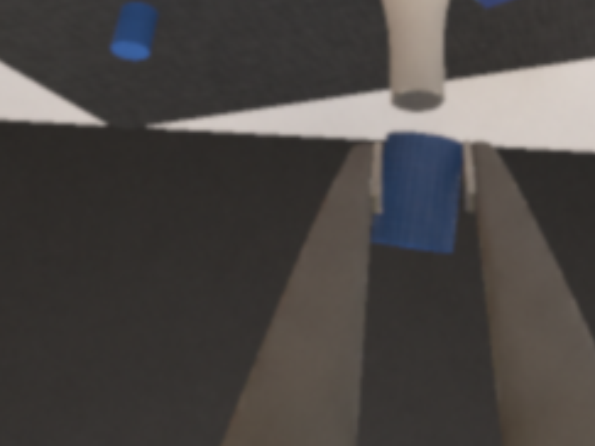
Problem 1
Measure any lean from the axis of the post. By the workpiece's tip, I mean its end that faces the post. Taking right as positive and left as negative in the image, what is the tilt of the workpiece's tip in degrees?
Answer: 9.0°

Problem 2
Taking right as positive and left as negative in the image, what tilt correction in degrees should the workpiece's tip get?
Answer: -9.0°

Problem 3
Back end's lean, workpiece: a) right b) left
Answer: b

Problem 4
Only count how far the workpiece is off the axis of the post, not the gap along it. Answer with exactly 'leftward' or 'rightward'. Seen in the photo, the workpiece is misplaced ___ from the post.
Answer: rightward

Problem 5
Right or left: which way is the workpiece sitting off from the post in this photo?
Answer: right

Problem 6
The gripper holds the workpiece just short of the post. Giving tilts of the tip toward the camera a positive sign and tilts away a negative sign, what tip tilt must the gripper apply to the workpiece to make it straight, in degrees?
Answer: -12.2°
